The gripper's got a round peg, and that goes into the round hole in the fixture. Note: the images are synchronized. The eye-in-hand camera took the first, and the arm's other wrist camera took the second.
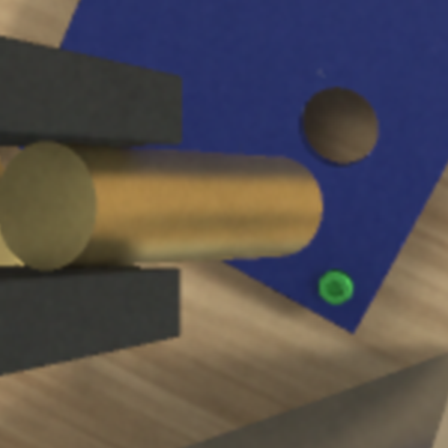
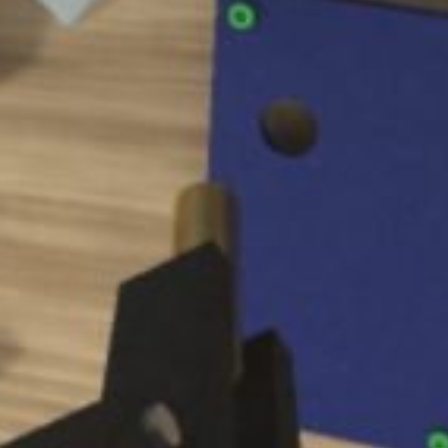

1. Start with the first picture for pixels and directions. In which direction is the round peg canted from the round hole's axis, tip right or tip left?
right

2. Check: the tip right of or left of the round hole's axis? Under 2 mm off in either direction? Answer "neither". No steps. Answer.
neither

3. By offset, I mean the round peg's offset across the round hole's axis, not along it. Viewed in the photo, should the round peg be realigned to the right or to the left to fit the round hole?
Left

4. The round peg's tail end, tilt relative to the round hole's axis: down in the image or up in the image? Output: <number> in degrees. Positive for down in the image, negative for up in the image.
-13

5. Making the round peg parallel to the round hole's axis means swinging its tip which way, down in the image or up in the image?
up

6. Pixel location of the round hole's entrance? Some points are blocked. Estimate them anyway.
[338, 127]

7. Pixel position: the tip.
[277, 206]

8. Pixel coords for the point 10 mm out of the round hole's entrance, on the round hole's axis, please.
[323, 143]

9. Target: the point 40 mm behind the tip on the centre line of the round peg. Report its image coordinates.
[51, 205]

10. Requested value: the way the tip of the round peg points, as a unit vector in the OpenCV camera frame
[0.59, -0.01, 0.81]

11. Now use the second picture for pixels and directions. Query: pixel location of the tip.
[206, 211]

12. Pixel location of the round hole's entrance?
[289, 128]

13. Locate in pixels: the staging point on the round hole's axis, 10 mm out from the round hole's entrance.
[271, 147]

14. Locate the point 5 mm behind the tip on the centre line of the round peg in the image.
[206, 227]

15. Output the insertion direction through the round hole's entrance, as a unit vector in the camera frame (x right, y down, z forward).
[0.28, -0.38, 0.88]

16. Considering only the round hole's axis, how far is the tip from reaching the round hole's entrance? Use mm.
40 mm

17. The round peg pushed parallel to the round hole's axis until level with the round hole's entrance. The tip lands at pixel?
[282, 127]

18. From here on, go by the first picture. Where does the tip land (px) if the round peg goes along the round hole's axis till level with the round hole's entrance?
[345, 131]

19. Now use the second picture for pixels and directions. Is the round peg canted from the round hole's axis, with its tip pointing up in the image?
yes
